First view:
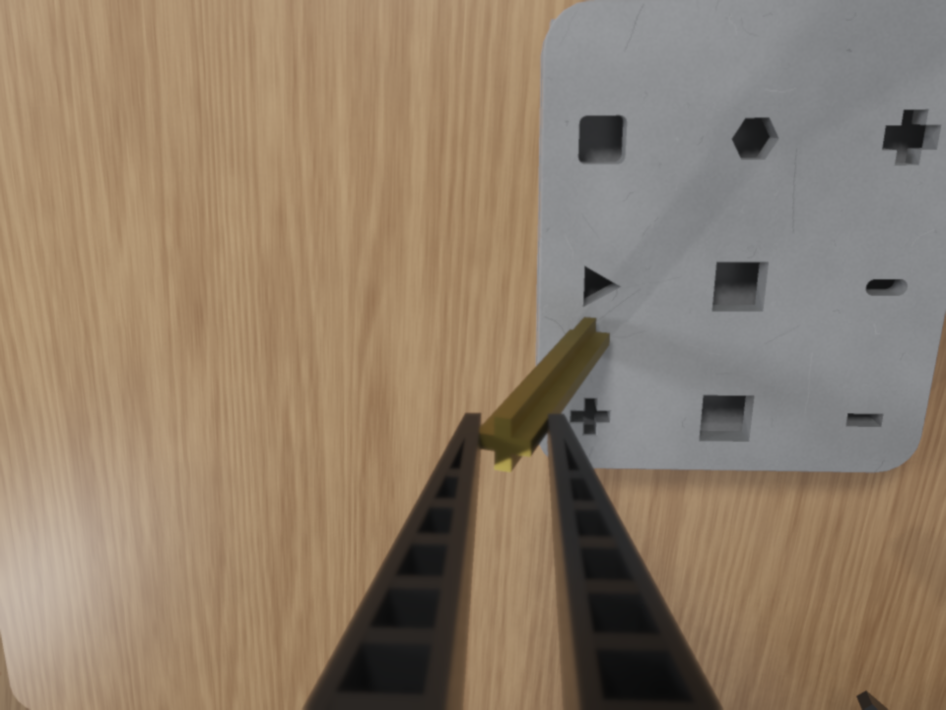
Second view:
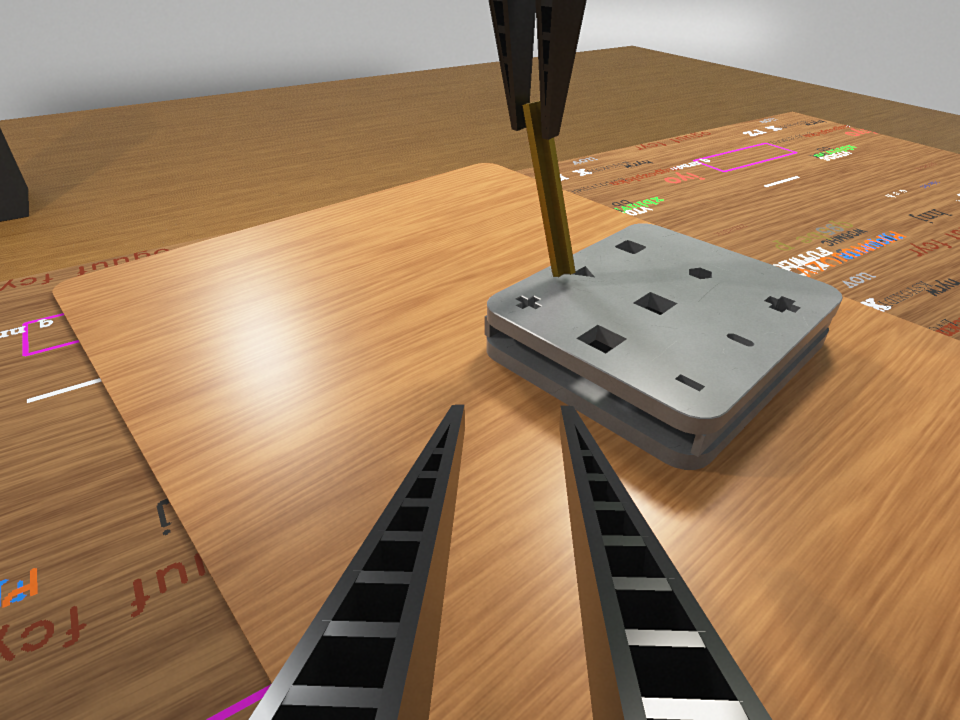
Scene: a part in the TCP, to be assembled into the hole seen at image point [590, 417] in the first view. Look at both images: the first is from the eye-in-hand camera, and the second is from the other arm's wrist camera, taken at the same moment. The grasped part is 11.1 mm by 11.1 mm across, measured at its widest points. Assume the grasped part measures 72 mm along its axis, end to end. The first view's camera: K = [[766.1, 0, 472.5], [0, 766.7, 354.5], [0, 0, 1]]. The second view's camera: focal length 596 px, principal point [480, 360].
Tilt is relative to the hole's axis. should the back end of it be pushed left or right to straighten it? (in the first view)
right
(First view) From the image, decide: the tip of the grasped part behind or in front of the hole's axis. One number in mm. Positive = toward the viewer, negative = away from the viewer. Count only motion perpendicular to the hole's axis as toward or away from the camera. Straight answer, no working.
25
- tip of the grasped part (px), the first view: [589, 336]
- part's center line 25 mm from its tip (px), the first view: [566, 365]
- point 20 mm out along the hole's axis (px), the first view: [597, 447]
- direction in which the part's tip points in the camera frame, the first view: [0.36, -0.30, 0.88]
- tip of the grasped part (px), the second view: [563, 272]
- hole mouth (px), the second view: [528, 302]
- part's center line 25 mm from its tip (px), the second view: [554, 218]
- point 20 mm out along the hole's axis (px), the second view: [531, 260]
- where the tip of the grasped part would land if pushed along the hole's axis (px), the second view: [563, 280]
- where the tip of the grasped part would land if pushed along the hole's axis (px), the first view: [588, 332]
